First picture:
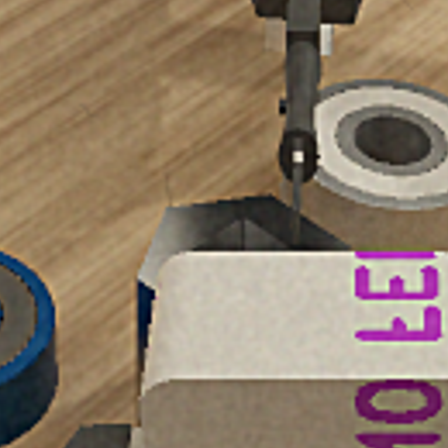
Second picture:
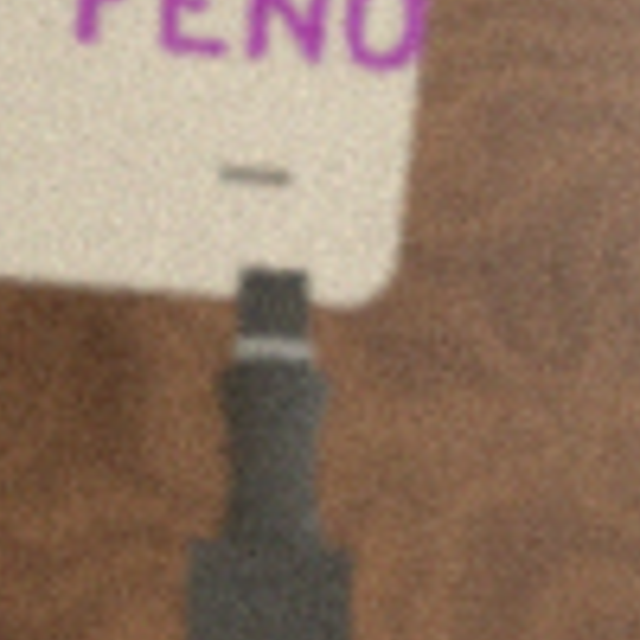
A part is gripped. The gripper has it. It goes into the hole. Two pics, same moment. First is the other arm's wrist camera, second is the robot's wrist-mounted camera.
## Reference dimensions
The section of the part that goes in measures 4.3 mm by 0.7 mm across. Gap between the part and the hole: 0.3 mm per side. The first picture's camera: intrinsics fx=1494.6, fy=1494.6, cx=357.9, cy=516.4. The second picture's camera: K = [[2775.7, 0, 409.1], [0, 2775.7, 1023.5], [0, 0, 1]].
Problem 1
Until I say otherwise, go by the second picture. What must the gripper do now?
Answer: Shift the part 1.4 mm left and 2.2 mm away from the camera. Then guide it straight in.
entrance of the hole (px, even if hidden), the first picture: (265, 336)
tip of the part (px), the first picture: (295, 227)
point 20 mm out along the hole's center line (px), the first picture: (273, 202)
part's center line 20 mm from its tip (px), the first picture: (300, 110)
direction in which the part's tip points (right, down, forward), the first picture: [0.00, 0.74, -0.67]
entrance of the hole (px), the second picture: (254, 176)
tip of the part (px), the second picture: (274, 272)
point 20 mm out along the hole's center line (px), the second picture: (249, 359)
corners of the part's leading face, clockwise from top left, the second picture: (238, 264), (310, 269), (310, 279), (238, 274)
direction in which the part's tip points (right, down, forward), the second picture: [-0.02, -0.74, 0.67]
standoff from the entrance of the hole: 14.2 mm
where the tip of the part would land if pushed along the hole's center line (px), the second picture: (276, 145)
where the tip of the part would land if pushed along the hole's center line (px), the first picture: (290, 325)
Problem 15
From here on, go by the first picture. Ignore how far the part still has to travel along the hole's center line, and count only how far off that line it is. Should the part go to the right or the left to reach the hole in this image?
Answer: The left
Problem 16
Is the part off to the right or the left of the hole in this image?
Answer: The right
